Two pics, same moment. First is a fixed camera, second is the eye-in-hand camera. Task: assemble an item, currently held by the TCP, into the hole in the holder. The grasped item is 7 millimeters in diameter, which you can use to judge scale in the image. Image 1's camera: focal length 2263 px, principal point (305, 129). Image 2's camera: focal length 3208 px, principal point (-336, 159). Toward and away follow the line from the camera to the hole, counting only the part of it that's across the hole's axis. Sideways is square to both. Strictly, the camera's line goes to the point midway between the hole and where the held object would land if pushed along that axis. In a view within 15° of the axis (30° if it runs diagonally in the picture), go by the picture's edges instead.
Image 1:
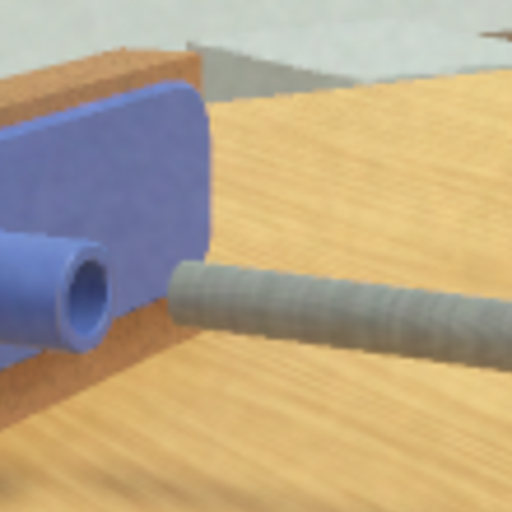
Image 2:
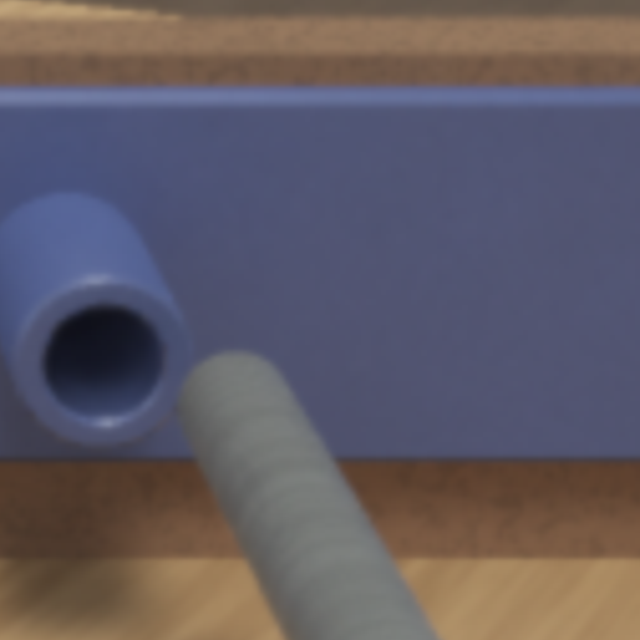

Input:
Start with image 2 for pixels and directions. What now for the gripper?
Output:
Move the item 6 mm left and 3 mm toward the camera. Then guide it straight in.
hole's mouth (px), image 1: (89, 298)
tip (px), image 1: (184, 293)
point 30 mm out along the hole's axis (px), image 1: (353, 331)
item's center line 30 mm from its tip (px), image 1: (451, 328)
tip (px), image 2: (233, 405)
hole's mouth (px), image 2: (103, 364)
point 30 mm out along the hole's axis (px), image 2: (176, 534)
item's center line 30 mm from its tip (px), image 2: (336, 595)
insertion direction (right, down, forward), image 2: [0.00, -0.25, 0.97]
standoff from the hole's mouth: 7 mm
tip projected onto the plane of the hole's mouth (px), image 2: (214, 370)
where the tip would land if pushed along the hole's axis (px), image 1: (126, 286)
